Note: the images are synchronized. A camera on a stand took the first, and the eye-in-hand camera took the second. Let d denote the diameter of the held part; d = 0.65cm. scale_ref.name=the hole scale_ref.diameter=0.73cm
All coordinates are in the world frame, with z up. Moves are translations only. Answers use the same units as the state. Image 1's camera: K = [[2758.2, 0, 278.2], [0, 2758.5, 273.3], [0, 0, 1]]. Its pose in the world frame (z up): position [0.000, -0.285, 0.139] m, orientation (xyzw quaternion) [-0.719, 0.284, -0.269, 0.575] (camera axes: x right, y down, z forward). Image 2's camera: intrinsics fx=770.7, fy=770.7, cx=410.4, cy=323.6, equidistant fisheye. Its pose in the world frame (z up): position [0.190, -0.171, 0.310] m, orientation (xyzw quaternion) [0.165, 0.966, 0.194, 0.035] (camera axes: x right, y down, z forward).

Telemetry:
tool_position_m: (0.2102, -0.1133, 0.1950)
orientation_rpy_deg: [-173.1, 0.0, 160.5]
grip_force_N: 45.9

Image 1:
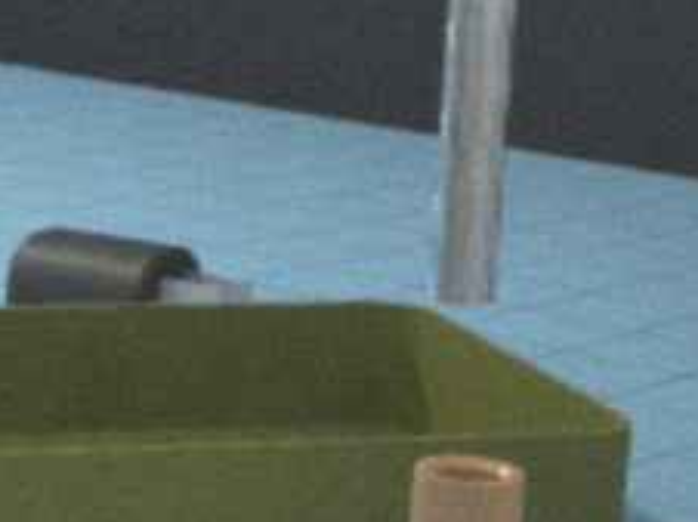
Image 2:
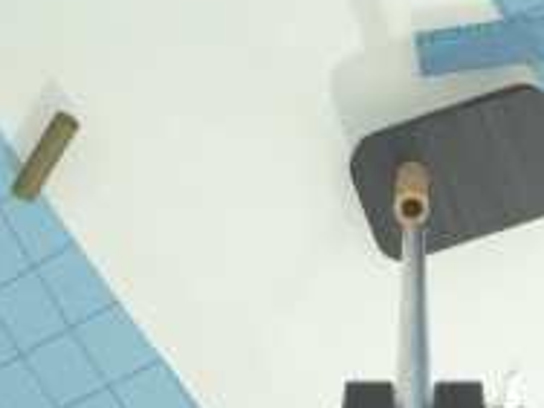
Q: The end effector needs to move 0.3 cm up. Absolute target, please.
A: (0.2102, -0.1133, 0.1980)
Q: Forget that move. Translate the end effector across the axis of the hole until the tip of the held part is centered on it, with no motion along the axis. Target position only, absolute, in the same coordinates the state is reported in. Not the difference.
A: (0.2102, -0.1160, 0.1950)
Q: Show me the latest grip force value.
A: 45.9 N
